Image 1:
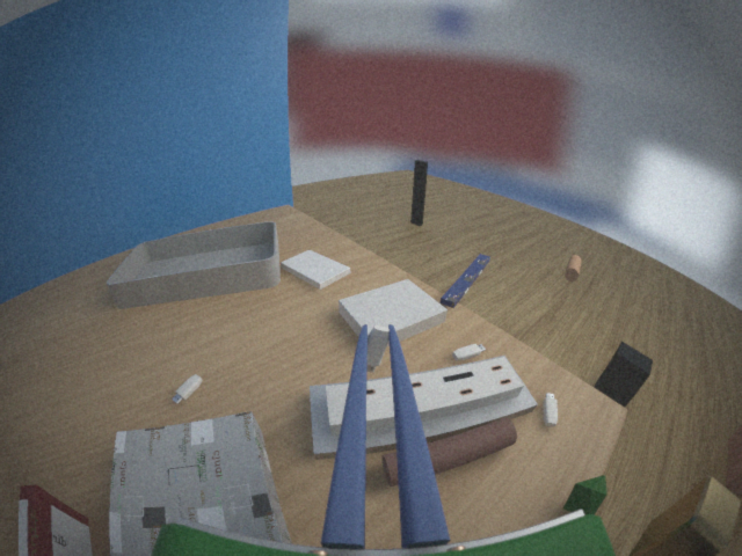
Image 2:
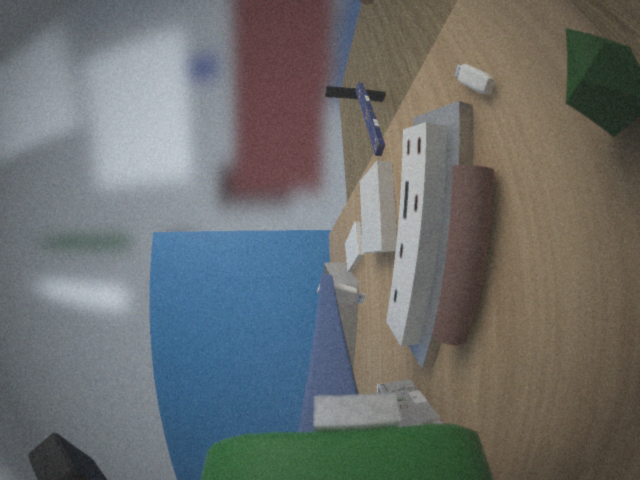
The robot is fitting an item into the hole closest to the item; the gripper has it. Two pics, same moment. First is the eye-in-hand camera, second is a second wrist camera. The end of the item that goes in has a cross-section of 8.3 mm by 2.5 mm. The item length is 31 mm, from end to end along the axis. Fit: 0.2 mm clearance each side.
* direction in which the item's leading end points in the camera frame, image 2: [0.95, 0.30, 0.03]
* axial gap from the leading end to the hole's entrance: 0.0235 m
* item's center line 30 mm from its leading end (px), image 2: (321, 287)
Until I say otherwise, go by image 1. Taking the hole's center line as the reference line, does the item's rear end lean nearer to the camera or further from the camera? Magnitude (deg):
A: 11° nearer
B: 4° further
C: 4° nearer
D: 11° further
D
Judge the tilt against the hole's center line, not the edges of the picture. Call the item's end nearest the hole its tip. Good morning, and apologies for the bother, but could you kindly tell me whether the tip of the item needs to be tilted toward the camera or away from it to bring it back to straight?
Away
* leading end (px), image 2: (363, 299)
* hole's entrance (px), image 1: (367, 392)
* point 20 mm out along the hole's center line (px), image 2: (368, 297)
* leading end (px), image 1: (367, 370)
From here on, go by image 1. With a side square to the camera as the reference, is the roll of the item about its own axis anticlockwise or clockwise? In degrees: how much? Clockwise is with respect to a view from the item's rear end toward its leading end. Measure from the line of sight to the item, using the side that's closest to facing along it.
Unclear from this view: somewhere between 1° clockwise and 27° anticlockwise. I'd look again from closer, or from another side.
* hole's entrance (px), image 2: (395, 296)
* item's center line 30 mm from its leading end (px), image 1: (381, 330)
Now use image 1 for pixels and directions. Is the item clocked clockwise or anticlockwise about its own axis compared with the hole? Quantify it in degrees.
Unclear from this view: probably between 33° clockwise and 4° clockwise. I'd look again from closer, or from another side.
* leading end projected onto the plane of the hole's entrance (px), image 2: (395, 297)
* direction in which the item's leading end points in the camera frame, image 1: [-0.26, 0.91, 0.32]
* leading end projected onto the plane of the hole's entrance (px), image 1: (367, 393)
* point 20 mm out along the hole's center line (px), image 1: (367, 373)
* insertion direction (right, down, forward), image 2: [1.00, -0.01, 0.10]
